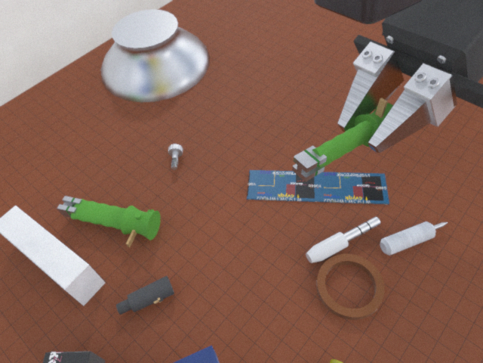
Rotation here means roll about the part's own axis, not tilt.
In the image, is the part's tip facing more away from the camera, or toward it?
Toward

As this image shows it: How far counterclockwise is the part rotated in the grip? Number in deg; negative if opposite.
-5
